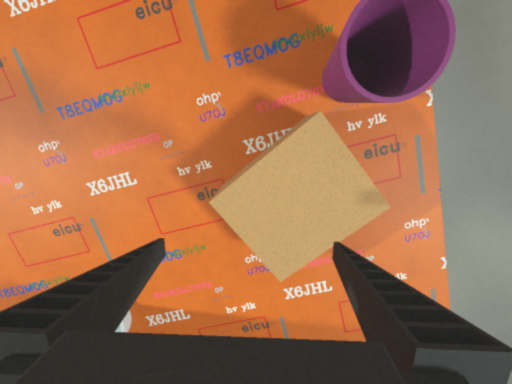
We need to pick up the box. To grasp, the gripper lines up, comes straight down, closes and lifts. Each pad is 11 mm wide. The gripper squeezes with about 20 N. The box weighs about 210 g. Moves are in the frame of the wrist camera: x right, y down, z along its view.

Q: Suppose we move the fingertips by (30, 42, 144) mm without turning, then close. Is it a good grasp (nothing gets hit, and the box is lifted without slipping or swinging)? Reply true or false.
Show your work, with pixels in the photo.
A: Open fingertips: (236, 254) and (319, 256)
Their height above the table: 17 mm
Way in: clear.
The fingers overlap it by 47 mm from their tips.
They meet a corner or a slope.
That's too steep for friction to hold.
Answer: false

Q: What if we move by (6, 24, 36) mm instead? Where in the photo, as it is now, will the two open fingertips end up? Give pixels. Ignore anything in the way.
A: (192, 267) and (325, 271)

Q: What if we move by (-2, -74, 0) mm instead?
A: (162, 119) and (329, 119)

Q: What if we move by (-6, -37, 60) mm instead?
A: (184, 185) and (301, 187)

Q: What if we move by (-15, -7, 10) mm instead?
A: (146, 230) and (302, 234)
